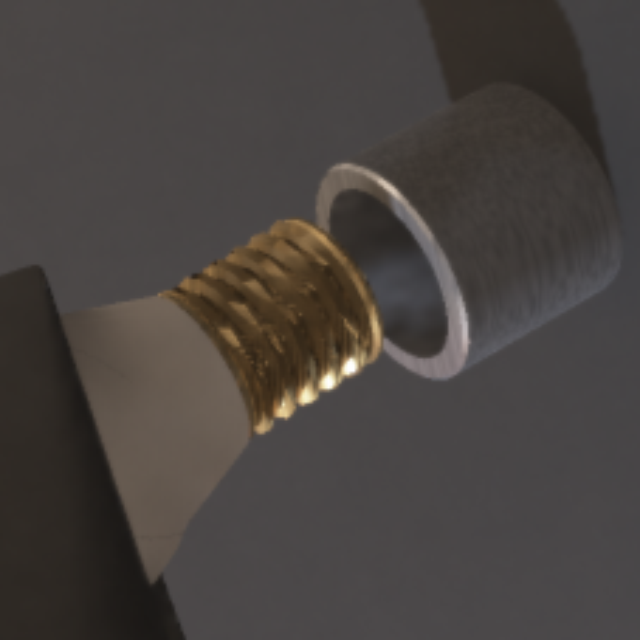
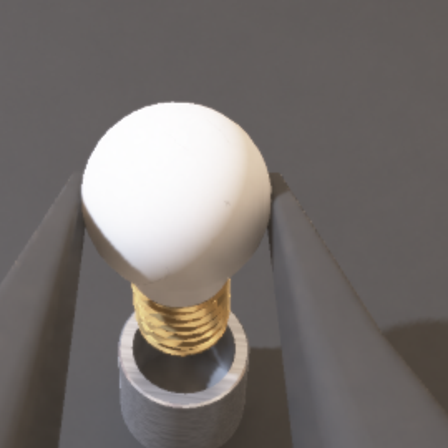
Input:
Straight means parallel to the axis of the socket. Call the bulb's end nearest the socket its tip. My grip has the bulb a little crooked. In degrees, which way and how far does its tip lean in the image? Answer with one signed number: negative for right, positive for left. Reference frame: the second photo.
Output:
-2°
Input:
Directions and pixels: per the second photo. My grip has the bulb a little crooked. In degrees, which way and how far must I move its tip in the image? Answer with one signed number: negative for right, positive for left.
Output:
2°
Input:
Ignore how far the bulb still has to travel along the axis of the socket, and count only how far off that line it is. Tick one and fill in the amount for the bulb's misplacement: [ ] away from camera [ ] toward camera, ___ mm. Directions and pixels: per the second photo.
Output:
Away from camera, 3.8 mm
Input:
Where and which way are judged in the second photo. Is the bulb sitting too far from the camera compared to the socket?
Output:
Yes
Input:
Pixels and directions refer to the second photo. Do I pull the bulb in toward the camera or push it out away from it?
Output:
Pull it in toward the camera, 3.8 mm.
